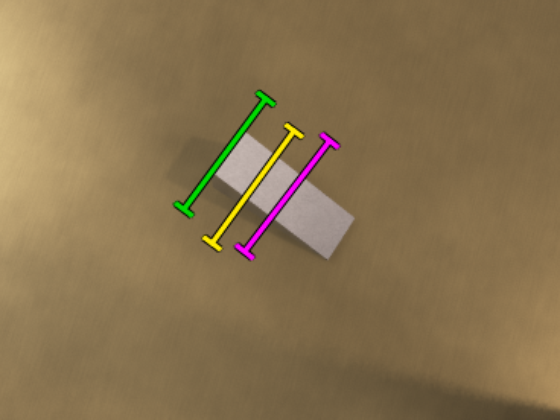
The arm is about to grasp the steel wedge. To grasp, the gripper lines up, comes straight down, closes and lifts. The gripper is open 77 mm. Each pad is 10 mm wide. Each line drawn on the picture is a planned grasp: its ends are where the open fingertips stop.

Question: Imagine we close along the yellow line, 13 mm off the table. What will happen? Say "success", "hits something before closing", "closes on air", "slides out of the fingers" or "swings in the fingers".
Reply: success
